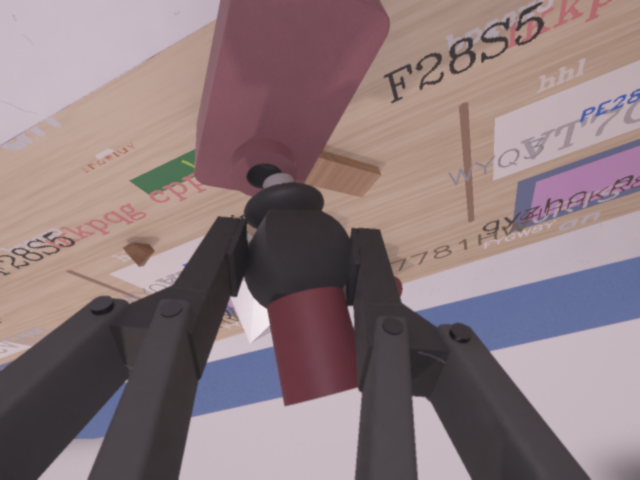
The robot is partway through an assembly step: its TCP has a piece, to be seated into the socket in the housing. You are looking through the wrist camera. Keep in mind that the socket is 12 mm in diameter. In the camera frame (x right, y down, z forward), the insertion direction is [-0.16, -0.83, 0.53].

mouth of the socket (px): [264, 176]
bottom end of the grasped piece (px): [278, 182]
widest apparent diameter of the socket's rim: 34 px
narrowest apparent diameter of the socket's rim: 23 px
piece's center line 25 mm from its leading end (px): [292, 243]
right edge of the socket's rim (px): [281, 175]
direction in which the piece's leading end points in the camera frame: [-0.23, -0.89, 0.38]
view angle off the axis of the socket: 46°
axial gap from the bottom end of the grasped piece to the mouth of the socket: 1 mm
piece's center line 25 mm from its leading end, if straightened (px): [285, 238]
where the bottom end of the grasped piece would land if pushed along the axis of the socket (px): [278, 179]

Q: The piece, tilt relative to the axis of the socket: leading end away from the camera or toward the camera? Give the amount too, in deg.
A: 9° toward

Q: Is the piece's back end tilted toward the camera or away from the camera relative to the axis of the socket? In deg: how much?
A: 9° away

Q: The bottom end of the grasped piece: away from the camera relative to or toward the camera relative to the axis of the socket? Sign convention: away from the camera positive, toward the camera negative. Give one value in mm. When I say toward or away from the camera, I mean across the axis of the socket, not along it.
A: 2

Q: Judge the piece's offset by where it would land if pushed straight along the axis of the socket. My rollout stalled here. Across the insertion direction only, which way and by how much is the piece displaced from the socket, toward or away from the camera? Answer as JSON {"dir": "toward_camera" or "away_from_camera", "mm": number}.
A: {"dir": "away_from_camera", "mm": 2}

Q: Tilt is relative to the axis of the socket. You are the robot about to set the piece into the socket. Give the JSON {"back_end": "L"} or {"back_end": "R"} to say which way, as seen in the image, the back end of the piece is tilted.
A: {"back_end": "R"}

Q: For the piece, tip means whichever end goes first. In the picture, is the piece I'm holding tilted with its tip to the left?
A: Yes
